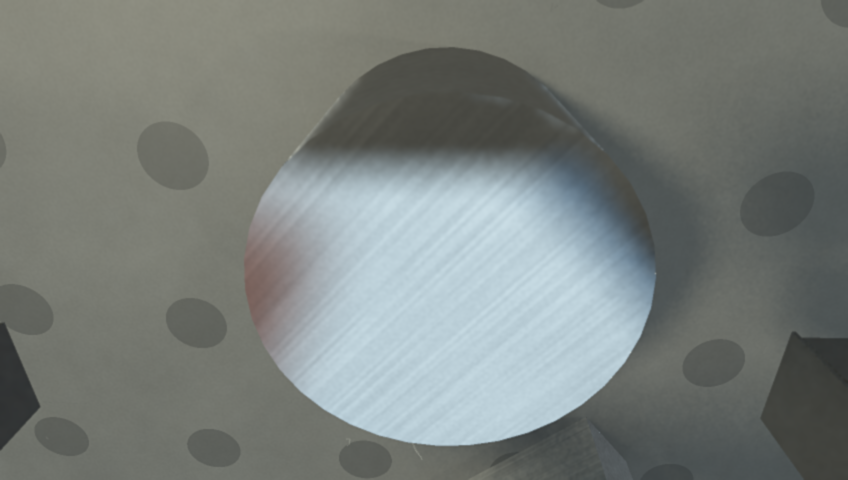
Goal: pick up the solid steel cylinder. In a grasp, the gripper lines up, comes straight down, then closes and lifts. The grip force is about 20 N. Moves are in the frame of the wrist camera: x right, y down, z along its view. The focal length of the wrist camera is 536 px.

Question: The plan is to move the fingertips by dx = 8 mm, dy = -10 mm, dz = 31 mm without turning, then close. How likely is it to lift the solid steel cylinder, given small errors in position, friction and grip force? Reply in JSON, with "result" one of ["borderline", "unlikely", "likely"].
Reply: {"result": "likely"}
